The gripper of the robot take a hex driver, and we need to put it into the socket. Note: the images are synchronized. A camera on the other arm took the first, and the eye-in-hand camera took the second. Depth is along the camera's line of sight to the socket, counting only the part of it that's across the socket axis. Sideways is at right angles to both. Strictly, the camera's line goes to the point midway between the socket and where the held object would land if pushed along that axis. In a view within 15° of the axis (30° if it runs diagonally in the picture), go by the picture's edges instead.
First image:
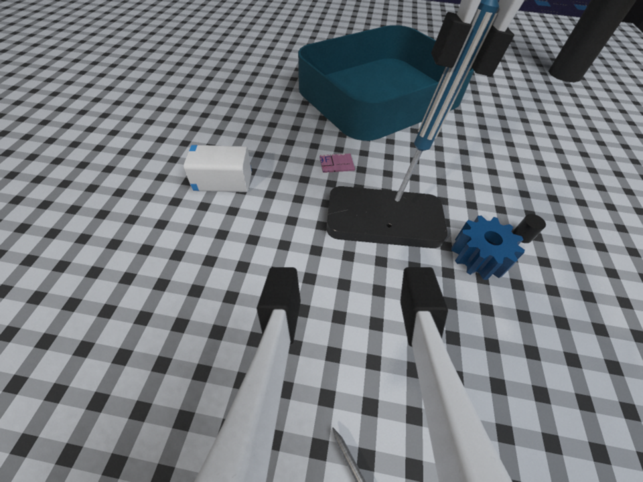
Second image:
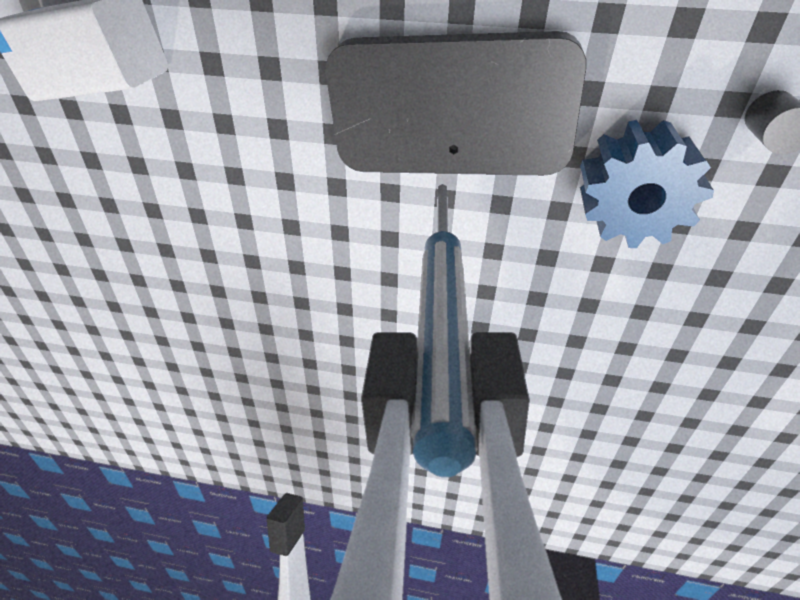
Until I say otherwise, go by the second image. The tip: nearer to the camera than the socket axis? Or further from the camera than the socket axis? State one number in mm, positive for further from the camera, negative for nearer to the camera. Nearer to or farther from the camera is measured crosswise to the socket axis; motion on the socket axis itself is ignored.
1.8
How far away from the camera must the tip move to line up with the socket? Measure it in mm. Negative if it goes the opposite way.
-1.8
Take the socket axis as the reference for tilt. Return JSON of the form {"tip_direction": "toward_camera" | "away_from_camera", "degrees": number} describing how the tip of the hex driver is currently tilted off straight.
{"tip_direction": "away_from_camera", "degrees": 7}
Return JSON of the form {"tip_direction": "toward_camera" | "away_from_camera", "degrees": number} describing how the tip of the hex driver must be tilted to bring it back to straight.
{"tip_direction": "toward_camera", "degrees": 7}
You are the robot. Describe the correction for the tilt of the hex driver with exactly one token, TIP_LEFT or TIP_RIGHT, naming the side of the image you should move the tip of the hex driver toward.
TIP_RIGHT
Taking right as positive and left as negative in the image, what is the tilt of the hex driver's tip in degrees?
-5°
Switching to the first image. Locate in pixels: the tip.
(396, 200)
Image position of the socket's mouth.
(389, 225)
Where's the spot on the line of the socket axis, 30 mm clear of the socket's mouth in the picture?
(397, 199)
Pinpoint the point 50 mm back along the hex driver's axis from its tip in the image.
(425, 139)
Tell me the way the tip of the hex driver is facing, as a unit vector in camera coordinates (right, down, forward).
[-0.17, 0.65, 0.74]
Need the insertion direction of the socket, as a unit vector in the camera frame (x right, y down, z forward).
[-0.04, 0.59, 0.80]
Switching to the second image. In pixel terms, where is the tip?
(442, 188)
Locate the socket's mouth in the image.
(453, 149)
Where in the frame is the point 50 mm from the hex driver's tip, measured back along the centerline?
(442, 254)
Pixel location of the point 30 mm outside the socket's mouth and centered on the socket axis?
(445, 182)
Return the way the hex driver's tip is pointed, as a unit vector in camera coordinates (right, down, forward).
[0.07, -0.55, 0.83]
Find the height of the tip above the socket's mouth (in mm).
31.3 mm
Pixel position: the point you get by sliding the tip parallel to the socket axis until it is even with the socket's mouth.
(451, 153)
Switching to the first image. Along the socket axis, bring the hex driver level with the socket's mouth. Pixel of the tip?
(387, 226)
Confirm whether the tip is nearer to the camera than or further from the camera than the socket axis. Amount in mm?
Nearer, 1.8 mm
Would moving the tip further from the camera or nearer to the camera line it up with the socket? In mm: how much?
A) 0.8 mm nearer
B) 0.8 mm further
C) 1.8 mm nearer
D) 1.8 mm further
D
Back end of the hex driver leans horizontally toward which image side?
Right
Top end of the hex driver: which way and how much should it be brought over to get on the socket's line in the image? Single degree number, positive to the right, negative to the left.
-5°
